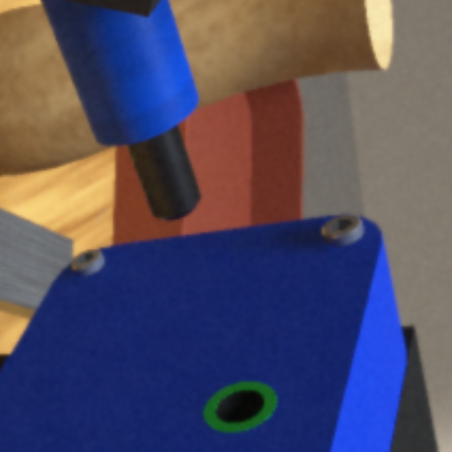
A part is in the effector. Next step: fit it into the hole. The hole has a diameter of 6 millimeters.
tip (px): (178, 210)
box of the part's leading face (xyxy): [161, 199, 195, 220]
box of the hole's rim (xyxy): [215, 389, 264, 423]
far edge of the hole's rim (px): (234, 391)
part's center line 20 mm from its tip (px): (115, 29)
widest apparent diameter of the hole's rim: 50 px
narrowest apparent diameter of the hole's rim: 32 px
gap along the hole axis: 26 mm
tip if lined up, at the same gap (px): (175, 226)
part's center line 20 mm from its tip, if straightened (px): (115, 29)
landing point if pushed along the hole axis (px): (241, 388)
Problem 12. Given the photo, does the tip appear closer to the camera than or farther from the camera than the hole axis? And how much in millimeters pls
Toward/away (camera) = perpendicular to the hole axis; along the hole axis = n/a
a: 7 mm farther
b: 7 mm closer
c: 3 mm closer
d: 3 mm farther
d
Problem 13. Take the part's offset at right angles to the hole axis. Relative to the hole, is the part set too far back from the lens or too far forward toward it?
Too far back from the lens, 3 mm.
